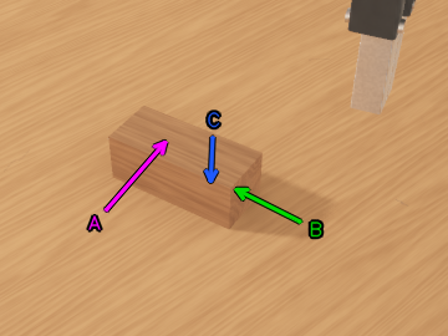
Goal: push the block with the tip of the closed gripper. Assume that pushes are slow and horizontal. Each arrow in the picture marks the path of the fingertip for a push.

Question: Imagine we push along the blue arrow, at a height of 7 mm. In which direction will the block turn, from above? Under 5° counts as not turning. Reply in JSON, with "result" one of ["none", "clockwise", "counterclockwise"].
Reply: {"result": "clockwise"}
